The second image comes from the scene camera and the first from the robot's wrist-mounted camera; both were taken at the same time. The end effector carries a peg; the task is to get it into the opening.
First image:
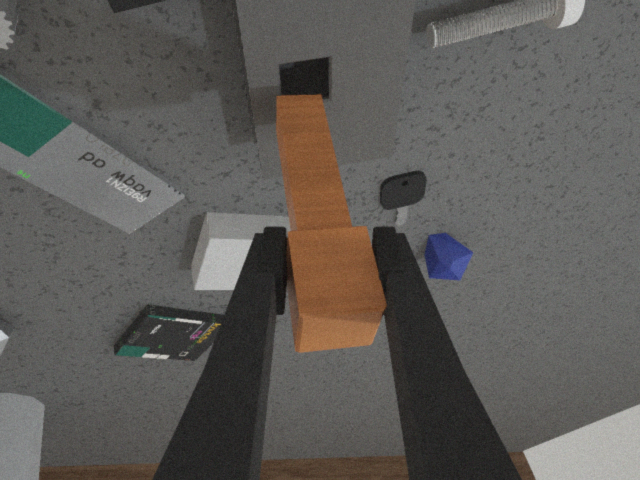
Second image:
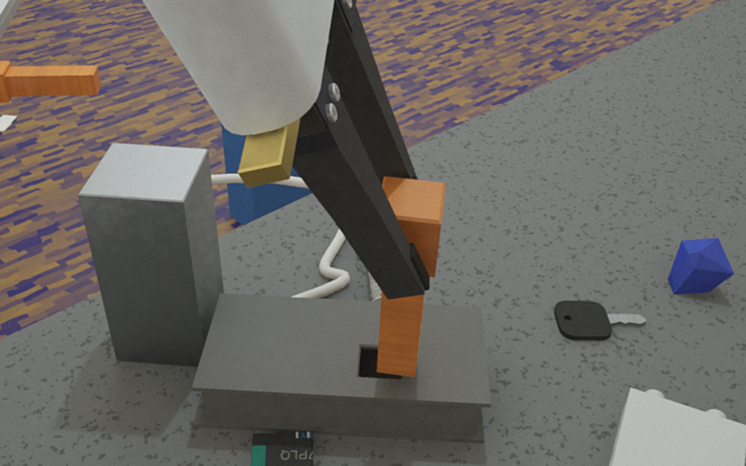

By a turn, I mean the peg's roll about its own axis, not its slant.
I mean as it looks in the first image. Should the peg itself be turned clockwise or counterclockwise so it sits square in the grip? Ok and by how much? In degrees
Counterclockwise, 5 deg

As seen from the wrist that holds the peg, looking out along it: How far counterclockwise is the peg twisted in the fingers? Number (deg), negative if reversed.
-5
